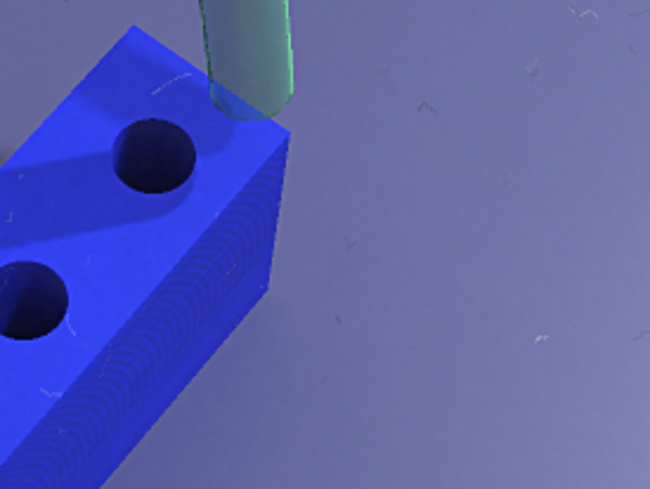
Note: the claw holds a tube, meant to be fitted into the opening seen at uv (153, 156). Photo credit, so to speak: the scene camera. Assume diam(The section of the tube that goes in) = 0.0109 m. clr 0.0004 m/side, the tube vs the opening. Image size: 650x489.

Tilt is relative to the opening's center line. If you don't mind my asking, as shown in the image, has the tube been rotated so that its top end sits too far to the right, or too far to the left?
Its top end sits 8° too far to the left.
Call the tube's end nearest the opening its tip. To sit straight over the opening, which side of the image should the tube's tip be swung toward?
Left
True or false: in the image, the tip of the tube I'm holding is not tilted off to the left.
True
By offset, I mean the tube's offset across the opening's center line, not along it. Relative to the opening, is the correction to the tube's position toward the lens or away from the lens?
Toward the lens
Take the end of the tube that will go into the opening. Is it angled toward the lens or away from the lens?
Toward the lens
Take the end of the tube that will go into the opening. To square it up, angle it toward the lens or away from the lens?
Away from the lens
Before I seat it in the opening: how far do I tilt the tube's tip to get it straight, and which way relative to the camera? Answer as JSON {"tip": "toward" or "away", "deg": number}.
{"tip": "away", "deg": 12}
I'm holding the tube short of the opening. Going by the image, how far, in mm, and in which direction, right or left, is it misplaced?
13 mm, right
